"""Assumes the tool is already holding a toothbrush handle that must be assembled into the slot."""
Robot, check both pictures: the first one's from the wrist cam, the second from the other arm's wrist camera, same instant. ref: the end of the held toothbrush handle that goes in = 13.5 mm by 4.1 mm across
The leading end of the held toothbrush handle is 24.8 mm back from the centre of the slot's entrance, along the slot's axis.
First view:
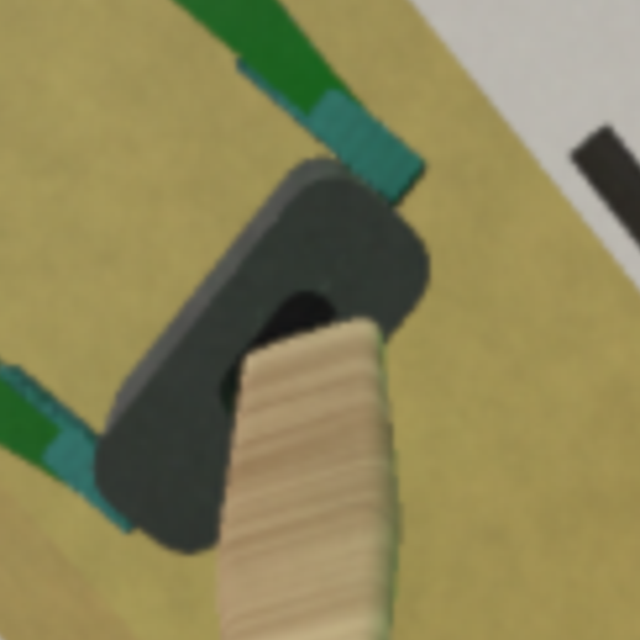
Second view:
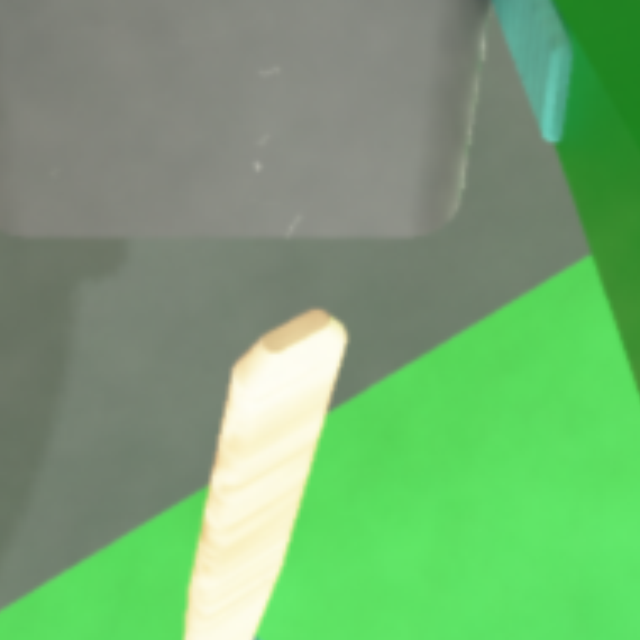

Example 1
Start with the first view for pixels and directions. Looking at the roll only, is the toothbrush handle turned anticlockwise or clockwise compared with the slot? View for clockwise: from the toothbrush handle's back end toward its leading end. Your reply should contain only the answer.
clockwise
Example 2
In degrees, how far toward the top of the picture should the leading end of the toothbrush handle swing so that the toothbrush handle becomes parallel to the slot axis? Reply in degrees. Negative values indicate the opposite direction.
-6
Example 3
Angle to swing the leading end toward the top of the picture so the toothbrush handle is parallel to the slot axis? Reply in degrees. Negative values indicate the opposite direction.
-6
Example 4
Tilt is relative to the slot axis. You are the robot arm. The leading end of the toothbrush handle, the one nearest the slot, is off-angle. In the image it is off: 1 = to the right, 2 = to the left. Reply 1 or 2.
1
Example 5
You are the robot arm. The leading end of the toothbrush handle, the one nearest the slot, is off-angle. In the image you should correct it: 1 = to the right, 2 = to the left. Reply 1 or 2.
2
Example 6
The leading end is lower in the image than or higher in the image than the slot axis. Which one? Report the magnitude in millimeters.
5.0 mm higher
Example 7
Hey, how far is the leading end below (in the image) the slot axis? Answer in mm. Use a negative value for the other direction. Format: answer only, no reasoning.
-5.0
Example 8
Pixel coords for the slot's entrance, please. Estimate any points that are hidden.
x=278, y=358
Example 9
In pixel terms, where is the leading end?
x=313, y=345
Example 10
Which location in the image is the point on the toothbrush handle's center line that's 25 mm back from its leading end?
x=311, y=422
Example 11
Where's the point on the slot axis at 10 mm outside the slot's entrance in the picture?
x=280, y=373
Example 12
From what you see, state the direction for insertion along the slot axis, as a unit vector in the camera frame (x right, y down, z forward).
[-0.03, -0.32, 0.95]
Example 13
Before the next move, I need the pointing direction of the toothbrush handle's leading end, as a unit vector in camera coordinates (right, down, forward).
[0.01, -0.42, 0.91]
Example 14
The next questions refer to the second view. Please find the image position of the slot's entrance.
x=243, y=156
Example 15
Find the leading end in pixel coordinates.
x=296, y=331
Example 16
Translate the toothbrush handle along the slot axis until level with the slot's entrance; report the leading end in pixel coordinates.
x=305, y=164
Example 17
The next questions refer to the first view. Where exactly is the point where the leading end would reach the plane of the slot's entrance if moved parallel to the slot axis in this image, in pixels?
x=306, y=311
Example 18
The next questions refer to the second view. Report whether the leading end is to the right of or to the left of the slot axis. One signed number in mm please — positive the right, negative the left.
+5.7
